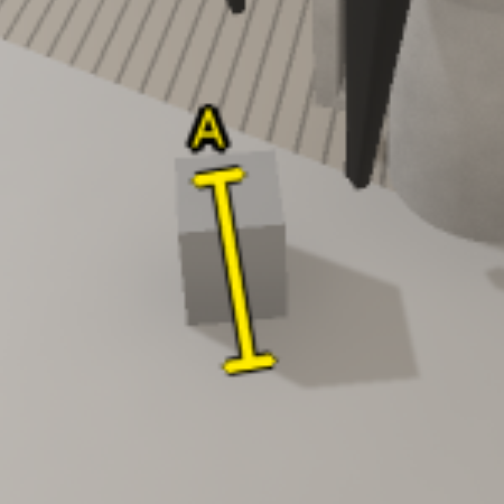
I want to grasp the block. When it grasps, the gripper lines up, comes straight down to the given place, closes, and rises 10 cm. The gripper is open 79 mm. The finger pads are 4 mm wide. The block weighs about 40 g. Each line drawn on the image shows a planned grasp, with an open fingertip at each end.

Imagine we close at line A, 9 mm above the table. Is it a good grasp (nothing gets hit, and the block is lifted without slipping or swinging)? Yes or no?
Yes
